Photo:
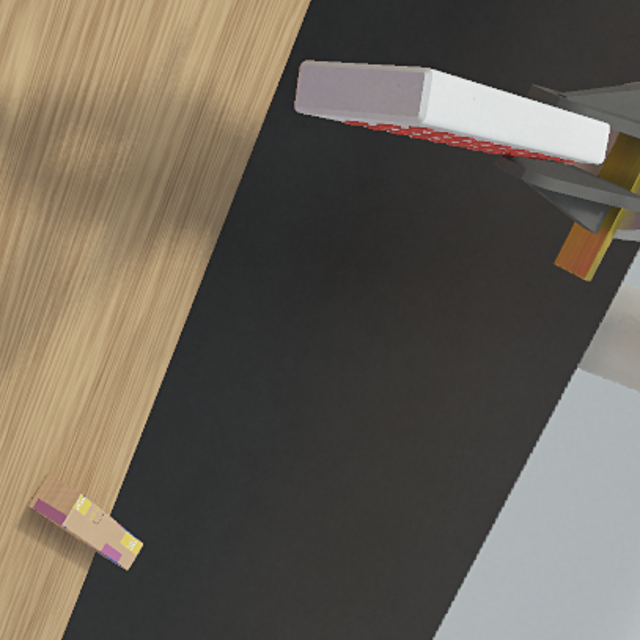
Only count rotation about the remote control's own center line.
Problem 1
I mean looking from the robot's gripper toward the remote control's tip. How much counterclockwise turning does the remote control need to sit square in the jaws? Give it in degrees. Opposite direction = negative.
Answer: 17

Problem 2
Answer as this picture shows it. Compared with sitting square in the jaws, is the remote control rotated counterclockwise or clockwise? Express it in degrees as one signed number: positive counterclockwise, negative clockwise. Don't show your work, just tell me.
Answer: 17
